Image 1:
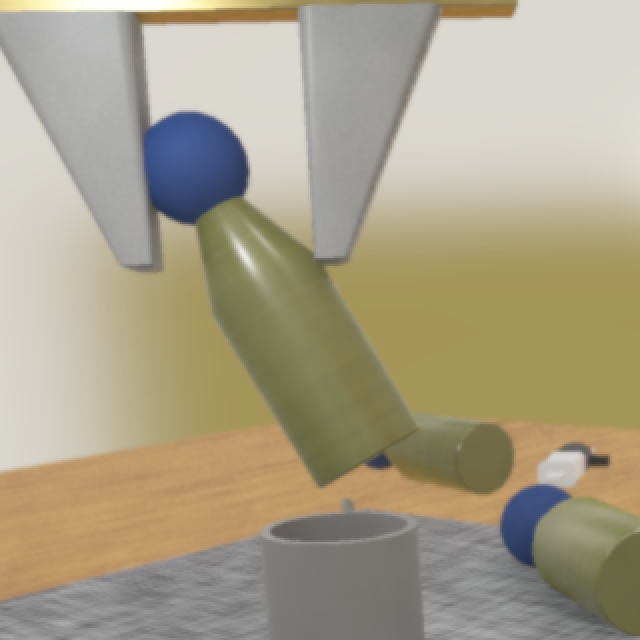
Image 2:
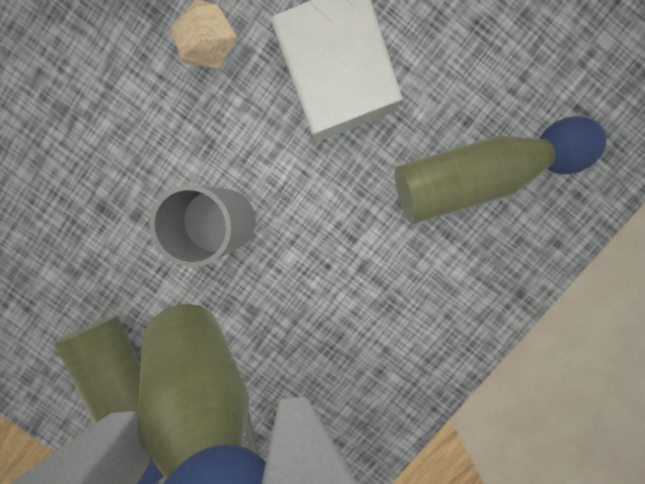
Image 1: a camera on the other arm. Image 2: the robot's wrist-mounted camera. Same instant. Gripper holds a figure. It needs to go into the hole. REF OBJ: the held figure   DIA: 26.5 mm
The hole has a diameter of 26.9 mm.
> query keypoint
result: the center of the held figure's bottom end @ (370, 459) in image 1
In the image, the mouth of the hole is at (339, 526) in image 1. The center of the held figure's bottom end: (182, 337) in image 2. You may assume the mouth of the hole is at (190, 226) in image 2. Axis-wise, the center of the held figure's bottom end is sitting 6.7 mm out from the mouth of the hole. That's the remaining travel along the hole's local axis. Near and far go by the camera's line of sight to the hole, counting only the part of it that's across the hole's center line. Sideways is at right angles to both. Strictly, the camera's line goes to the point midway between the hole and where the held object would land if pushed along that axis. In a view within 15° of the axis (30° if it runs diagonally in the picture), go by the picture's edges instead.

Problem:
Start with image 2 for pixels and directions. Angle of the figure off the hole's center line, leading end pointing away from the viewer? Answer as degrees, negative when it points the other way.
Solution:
+23

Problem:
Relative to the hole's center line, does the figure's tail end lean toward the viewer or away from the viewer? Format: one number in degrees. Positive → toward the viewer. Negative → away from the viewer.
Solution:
+23

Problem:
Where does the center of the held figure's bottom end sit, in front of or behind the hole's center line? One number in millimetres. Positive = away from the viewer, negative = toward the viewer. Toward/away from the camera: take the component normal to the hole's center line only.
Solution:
+21.3

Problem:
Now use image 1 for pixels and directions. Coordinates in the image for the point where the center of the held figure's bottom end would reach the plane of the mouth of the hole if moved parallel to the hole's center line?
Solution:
(372, 489)

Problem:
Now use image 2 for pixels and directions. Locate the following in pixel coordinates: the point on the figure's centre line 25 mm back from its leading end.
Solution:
(189, 375)

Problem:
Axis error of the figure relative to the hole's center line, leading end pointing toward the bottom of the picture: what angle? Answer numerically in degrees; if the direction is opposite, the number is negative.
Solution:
-18

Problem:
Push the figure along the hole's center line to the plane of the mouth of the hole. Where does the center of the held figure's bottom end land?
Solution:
(190, 330)

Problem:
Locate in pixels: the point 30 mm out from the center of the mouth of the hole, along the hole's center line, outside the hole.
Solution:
(144, 235)

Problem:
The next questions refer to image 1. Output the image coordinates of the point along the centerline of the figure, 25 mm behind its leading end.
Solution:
(310, 361)

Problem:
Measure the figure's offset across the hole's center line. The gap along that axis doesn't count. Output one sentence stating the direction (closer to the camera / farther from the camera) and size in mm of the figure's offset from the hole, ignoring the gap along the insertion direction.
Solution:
The figure is 39.8 mm farther from the camera.

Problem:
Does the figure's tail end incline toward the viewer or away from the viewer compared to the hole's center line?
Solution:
Away
